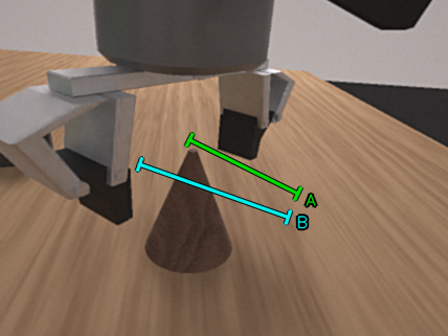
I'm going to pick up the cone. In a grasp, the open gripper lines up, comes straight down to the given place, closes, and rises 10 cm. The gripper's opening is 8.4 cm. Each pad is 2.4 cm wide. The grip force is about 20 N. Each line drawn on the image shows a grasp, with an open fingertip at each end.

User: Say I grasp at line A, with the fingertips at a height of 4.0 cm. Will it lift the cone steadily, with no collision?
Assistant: No.
